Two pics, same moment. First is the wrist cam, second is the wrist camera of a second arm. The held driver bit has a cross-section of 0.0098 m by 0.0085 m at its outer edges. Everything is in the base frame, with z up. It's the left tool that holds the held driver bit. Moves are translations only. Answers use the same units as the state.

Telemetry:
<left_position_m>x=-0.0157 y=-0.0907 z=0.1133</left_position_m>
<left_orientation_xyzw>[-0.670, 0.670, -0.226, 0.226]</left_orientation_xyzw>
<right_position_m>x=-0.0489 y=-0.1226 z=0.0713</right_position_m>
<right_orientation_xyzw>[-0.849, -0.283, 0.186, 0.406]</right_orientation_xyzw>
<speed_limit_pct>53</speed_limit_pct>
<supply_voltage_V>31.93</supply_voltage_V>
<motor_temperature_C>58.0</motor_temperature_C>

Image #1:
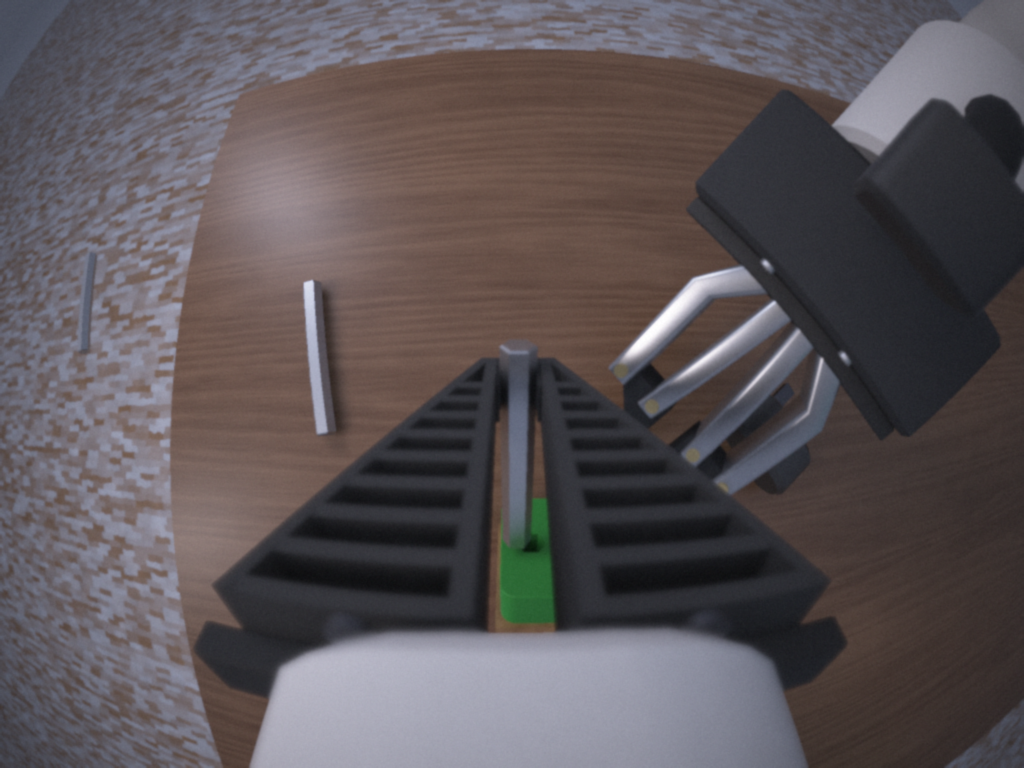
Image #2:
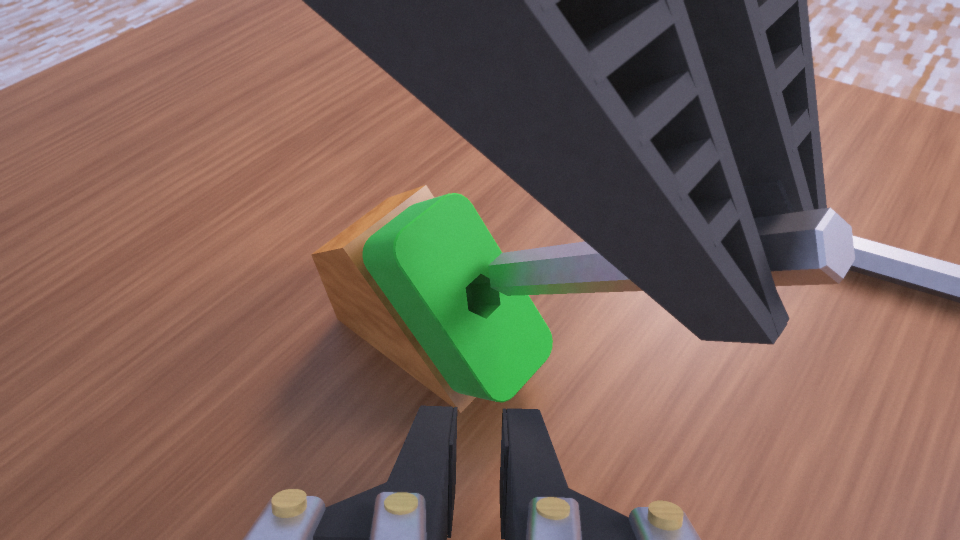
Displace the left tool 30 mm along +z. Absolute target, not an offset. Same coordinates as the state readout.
x=-0.0157 y=-0.0907 z=0.1433
